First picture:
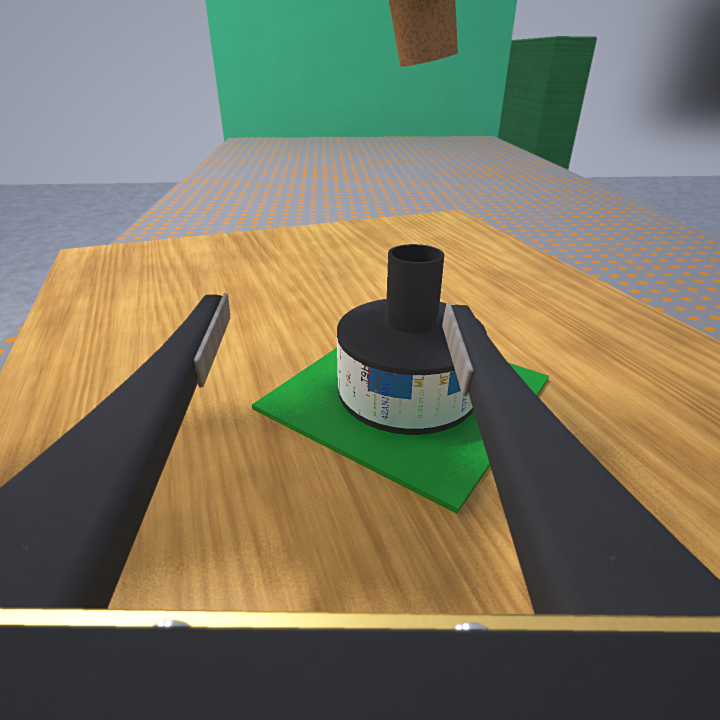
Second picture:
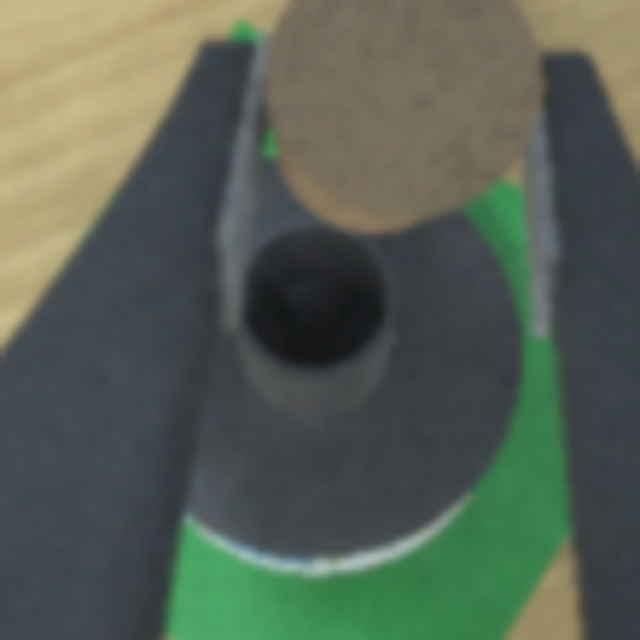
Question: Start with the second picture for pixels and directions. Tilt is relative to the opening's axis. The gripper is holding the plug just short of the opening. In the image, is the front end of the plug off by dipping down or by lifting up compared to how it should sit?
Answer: up

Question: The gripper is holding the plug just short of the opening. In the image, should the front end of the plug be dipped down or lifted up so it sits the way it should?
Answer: down

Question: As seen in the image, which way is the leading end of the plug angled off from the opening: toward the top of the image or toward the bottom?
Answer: top

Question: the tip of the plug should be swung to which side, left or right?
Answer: right

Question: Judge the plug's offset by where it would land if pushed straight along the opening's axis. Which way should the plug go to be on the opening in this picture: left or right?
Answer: left
